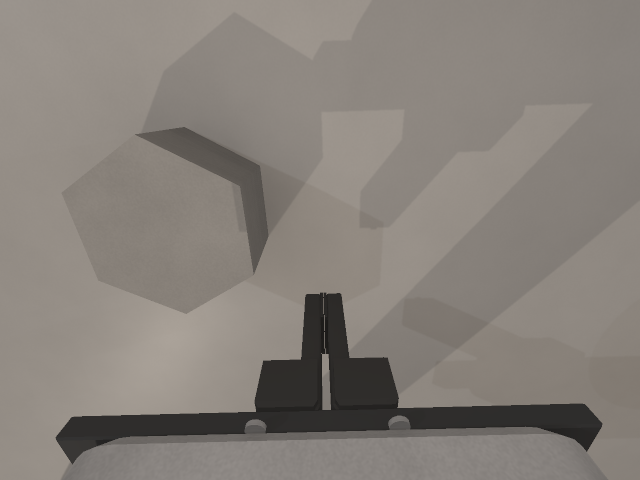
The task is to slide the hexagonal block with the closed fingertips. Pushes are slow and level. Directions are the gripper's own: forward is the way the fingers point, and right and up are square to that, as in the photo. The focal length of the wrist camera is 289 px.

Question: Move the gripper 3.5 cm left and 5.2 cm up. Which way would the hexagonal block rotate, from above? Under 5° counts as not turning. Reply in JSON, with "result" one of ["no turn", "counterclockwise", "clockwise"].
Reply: {"result": "counterclockwise"}

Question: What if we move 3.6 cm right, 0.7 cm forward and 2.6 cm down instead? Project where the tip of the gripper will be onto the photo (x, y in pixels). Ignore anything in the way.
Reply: [398, 341]

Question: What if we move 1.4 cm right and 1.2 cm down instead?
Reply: [356, 330]

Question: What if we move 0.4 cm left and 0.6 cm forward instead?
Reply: [314, 302]
